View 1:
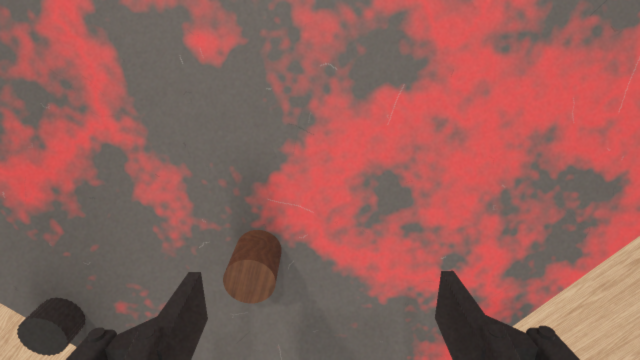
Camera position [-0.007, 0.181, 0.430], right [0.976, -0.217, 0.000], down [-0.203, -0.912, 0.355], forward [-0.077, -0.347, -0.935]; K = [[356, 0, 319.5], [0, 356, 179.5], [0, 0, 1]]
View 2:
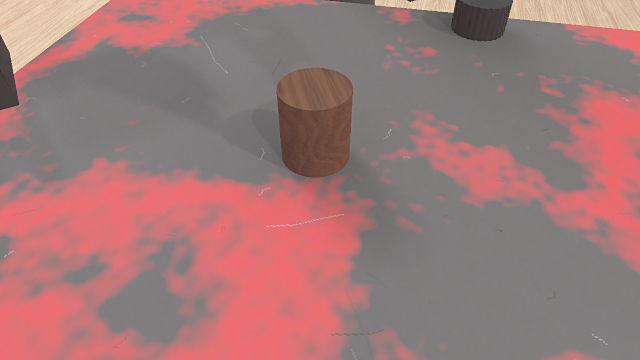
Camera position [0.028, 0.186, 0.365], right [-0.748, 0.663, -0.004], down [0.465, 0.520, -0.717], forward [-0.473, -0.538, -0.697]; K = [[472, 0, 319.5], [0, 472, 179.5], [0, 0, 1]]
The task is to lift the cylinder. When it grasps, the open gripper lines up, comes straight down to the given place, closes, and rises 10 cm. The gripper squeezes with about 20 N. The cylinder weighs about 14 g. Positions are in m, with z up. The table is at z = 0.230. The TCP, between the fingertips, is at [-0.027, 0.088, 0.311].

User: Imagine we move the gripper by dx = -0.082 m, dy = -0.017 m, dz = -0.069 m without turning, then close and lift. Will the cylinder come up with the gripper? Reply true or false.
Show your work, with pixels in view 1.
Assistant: Open fingertips: [121, 268] and [273, 267]
Their height above the table: 0.012 m
Way in: a finger hits the cylinder at [275, 287].
Answer: false
